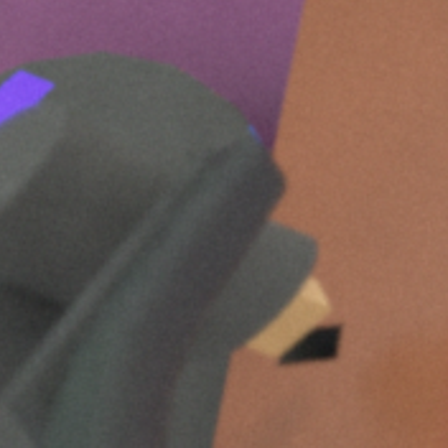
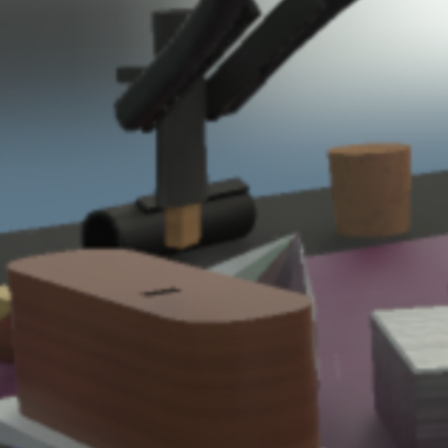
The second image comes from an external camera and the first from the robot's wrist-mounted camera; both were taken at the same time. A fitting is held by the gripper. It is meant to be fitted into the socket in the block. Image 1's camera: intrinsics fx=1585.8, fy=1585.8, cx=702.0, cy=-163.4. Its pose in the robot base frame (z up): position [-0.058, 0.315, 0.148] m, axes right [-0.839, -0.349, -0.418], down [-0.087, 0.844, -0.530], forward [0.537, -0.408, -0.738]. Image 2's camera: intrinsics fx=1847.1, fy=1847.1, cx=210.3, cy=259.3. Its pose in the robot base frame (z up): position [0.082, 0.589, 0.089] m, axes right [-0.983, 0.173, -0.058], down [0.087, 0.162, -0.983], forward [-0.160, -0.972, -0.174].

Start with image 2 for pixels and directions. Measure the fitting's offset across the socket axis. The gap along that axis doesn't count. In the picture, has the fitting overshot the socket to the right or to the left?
It has overshot to the right.
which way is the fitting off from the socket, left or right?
right
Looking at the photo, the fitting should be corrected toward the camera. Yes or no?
Yes
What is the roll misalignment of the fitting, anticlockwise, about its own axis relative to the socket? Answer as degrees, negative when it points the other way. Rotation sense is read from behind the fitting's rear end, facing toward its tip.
36
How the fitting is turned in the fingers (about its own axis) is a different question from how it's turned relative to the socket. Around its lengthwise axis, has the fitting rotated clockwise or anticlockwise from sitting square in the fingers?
anticlockwise
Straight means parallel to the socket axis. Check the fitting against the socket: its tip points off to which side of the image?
Left
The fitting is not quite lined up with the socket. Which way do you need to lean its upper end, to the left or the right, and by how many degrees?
To the left, 3°
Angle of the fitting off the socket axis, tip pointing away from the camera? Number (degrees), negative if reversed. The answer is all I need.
1
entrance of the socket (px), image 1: (310, 344)
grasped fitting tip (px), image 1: (299, 321)
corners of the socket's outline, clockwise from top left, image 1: (284, 330), (343, 323), (337, 359), (277, 366)
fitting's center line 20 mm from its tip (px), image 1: (144, 249)
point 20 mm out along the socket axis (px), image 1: (161, 271)
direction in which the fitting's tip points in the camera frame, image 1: [0.39, 0.50, 0.77]
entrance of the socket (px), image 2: (160, 292)
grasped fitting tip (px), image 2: (182, 244)
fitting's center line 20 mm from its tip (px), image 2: (180, 117)
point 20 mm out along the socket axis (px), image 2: (152, 165)
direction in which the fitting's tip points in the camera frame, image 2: [0.01, 0.98, 0.19]
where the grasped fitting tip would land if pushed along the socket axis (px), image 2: (185, 288)
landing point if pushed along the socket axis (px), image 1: (348, 345)
